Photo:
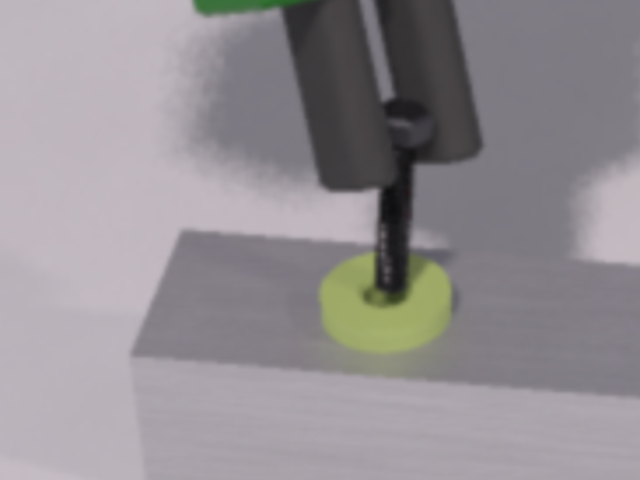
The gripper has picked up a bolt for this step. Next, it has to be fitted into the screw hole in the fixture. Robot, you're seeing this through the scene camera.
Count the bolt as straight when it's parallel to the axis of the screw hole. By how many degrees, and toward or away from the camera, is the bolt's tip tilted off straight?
8 degrees, toward the camera.
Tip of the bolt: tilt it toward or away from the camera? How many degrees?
Away, 8°
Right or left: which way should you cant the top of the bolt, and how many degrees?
Left, 7 degrees
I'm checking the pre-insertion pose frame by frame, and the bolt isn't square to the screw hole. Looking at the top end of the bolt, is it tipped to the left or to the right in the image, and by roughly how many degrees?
To the right, about 7°
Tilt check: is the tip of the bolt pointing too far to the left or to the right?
left
